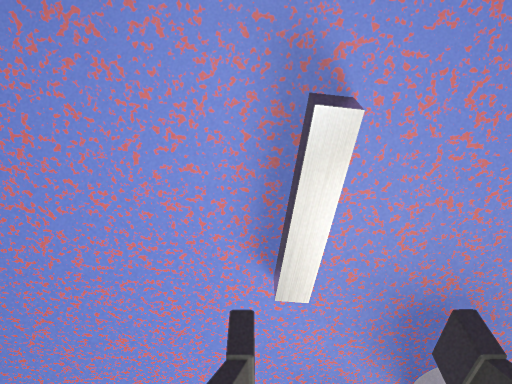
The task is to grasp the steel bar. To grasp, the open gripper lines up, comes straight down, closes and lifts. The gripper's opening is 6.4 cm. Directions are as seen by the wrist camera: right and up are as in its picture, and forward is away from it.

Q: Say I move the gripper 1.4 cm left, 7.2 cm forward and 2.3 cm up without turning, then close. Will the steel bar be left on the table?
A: No
